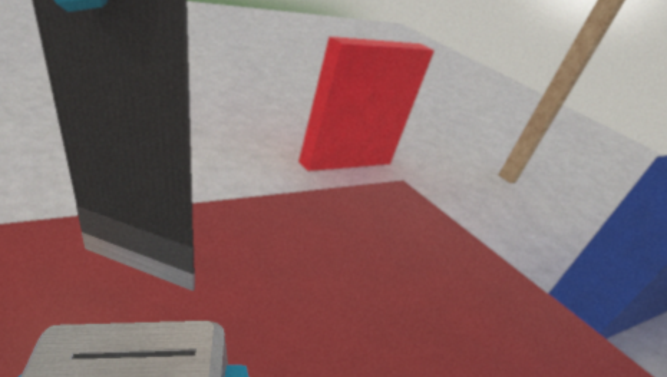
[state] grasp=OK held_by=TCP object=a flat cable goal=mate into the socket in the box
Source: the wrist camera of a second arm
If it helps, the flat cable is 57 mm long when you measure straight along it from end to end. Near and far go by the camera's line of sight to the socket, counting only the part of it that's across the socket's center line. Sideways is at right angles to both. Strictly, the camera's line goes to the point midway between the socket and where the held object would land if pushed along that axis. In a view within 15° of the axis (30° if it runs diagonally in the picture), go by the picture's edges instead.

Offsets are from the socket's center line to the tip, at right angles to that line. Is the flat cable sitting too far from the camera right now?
Yes
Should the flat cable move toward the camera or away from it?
toward
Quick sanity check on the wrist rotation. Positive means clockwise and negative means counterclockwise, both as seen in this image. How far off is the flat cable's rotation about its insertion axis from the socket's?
26.4°
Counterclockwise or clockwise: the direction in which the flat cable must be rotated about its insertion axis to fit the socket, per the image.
counterclockwise
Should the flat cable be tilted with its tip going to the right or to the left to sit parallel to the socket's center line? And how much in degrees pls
6.1 degrees right
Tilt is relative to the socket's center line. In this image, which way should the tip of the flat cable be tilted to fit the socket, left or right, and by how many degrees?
Right, 6.1 degrees
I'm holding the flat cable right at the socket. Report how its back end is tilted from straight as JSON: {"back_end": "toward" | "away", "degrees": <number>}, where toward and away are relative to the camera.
{"back_end": "toward", "degrees": 2.5}
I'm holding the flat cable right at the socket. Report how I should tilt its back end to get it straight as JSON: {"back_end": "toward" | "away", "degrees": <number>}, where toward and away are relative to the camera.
{"back_end": "away", "degrees": 2.5}
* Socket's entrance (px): (133, 353)
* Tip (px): (138, 268)
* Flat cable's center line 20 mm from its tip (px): (126, 174)
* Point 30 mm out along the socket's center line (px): (95, 237)
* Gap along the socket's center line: 18.8 mm
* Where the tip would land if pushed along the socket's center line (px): (156, 334)
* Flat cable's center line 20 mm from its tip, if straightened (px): (113, 174)
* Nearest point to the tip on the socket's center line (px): (111, 287)
